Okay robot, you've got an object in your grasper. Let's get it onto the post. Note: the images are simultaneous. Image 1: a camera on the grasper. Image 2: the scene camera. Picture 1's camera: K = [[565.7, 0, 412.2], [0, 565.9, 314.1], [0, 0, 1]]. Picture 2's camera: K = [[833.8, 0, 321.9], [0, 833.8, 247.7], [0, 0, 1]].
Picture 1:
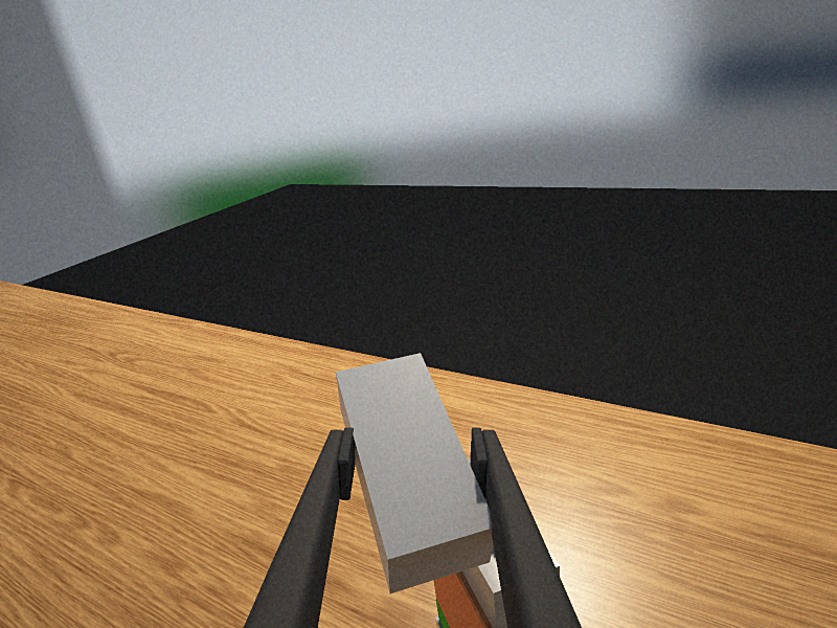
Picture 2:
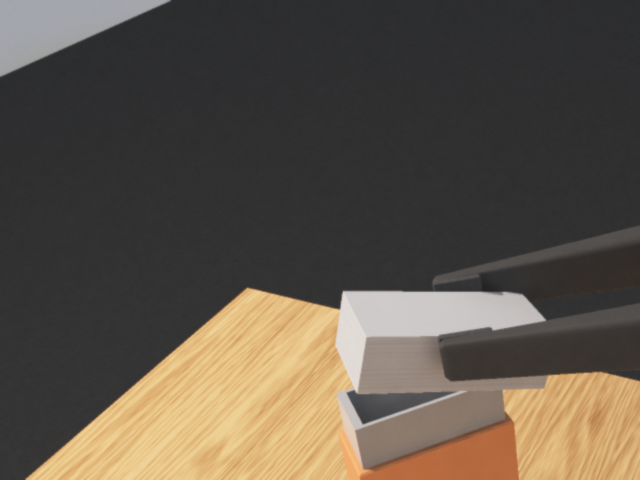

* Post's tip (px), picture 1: (484, 514)
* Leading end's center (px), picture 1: (407, 479)
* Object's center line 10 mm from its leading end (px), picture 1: (406, 458)
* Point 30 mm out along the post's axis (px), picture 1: (477, 435)
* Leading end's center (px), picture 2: (437, 367)
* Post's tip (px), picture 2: (417, 386)
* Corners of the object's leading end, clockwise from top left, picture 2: (335, 345), (507, 343), (544, 389), (356, 394)
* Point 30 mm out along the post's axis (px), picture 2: (405, 312)
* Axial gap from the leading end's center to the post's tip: 23.6 mm
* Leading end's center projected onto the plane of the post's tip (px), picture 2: (446, 427)
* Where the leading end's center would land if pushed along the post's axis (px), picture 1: (417, 541)

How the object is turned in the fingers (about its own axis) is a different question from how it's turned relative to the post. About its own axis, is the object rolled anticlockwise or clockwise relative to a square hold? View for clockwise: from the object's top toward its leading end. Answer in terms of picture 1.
Anticlockwise

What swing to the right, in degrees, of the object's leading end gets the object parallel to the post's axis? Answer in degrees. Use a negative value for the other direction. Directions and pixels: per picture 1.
6

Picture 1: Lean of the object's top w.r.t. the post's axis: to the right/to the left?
Right

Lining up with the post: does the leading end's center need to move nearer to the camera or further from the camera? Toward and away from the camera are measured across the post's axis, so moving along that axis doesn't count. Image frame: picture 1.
Further

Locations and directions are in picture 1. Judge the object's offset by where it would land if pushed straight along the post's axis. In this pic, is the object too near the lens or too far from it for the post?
Too near

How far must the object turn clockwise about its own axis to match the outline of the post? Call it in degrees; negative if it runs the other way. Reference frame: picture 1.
-4

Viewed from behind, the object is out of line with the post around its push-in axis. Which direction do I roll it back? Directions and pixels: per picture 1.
Counterclockwise

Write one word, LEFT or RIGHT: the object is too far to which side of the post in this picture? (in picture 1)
LEFT

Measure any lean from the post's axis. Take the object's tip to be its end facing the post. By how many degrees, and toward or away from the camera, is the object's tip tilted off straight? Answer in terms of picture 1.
17 degrees, away from the camera.

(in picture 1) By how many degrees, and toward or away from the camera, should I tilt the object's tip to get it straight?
17 degrees, toward the camera.
